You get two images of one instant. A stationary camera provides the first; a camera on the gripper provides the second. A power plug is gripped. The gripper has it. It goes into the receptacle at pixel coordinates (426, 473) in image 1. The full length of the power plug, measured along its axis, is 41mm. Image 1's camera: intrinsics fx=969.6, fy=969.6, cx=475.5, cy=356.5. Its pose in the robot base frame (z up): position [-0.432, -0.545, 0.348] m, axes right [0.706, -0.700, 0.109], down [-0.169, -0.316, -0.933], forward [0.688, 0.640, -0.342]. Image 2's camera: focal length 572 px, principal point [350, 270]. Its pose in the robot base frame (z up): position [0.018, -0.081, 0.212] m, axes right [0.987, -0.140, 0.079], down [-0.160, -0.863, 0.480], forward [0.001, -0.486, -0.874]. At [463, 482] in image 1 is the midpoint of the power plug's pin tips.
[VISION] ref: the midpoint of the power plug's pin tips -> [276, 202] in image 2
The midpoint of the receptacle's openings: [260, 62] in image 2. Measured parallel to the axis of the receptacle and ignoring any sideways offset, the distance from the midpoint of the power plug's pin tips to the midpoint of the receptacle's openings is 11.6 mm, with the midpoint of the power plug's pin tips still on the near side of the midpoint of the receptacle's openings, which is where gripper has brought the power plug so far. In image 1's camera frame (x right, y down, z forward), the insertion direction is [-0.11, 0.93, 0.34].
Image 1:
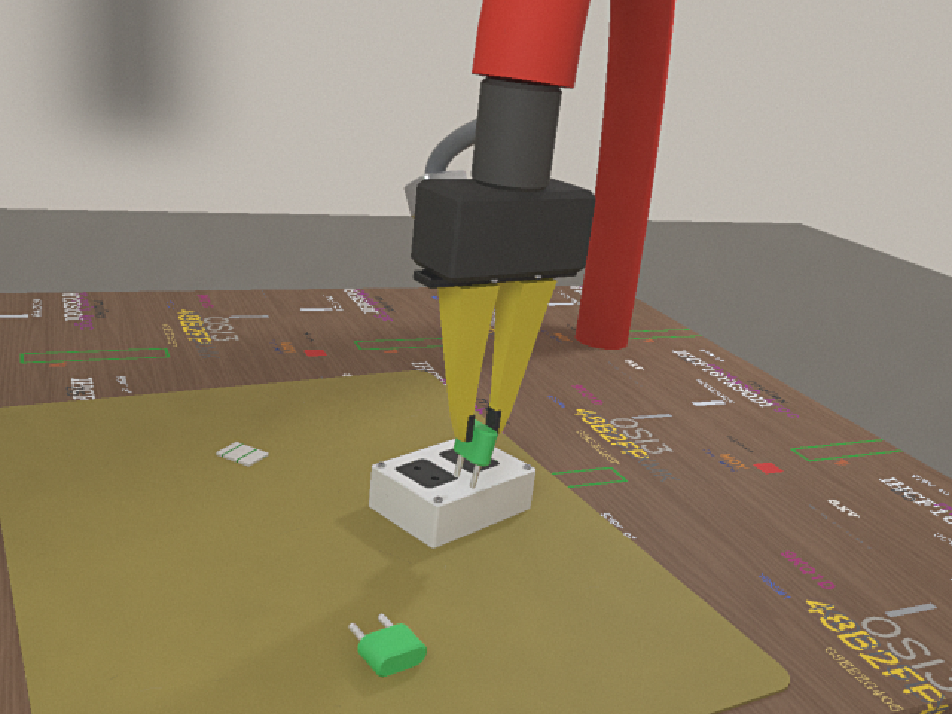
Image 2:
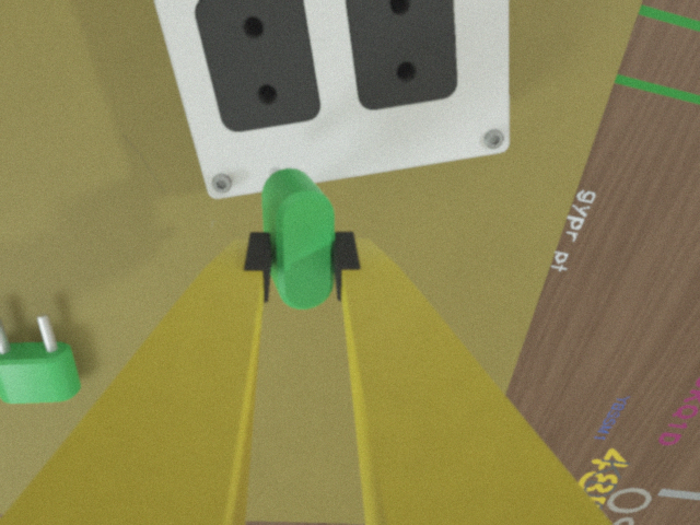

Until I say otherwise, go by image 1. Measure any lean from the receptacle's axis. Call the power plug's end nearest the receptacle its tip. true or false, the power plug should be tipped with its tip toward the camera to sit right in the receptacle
false
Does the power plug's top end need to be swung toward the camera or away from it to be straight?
The top end needs to be swung toward the camera.
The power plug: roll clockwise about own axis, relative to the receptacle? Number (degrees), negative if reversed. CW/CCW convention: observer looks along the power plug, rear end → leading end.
10
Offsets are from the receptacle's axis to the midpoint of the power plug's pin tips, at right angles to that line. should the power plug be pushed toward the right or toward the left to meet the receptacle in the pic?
toward the left
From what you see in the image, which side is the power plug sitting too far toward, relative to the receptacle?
The right
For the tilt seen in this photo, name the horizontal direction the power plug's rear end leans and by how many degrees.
Right, 9°
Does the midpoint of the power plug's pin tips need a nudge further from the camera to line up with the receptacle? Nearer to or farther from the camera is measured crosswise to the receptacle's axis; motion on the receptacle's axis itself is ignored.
Yes
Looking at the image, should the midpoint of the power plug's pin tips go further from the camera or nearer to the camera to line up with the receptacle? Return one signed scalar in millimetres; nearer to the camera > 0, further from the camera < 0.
-29.9
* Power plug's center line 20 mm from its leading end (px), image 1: [471, 454]
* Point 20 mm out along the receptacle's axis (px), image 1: [428, 447]
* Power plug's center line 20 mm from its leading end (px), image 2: [290, 225]
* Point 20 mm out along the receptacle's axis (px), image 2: [255, 74]
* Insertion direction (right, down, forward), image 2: [-0.08, -0.48, 0.87]
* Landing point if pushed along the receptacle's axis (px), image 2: [277, 189]
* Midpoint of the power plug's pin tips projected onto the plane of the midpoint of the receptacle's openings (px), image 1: [462, 497]
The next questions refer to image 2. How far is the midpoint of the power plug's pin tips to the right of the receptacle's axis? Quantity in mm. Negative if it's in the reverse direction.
11.8
